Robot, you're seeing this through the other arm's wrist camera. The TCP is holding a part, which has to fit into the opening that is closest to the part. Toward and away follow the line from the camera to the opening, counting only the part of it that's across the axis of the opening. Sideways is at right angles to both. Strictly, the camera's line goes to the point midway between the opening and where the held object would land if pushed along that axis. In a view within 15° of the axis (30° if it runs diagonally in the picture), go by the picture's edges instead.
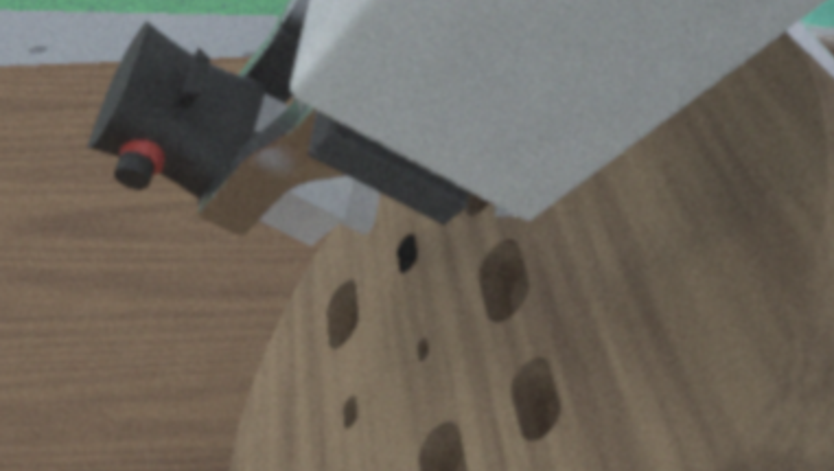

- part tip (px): (371, 213)
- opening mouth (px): (407, 253)
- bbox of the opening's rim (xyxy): [396, 232, 418, 273]
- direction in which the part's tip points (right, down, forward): [0.86, 0.40, 0.32]
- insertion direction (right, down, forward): [0.78, 0.49, 0.38]
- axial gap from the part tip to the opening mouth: 11.4 mm
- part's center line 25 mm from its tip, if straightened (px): (275, 146)
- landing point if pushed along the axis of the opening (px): (412, 241)
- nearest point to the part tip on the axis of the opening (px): (365, 224)

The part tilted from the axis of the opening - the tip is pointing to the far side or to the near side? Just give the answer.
near side

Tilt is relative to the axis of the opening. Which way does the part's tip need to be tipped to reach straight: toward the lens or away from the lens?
Away from the lens, by 3°.

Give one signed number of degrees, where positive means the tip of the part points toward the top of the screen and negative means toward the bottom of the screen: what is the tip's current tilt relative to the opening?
7

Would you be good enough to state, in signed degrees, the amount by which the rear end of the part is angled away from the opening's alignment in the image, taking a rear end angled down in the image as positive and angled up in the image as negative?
+7°

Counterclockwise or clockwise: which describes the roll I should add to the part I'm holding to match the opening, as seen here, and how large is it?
Counterclockwise, 26°.

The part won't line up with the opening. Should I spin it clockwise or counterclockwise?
Spin it 26° counterclockwise.

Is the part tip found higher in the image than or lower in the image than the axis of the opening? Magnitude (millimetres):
2.5 mm higher

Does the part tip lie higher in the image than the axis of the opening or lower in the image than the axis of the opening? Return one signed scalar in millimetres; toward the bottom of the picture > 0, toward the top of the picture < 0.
-2.5
